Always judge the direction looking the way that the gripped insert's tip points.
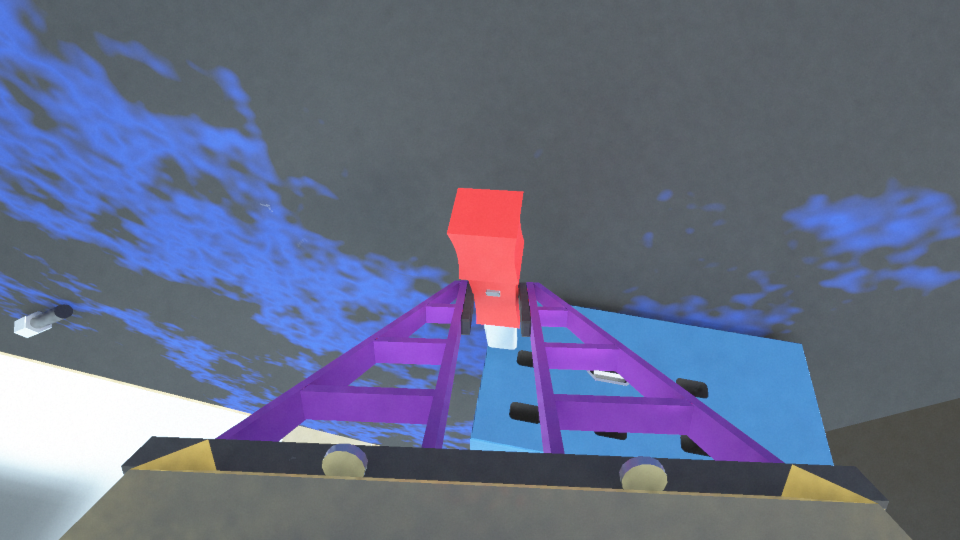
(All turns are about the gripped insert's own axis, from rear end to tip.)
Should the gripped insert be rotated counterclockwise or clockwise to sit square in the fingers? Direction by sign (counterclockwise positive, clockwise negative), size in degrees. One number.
7
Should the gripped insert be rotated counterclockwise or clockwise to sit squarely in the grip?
counterclockwise
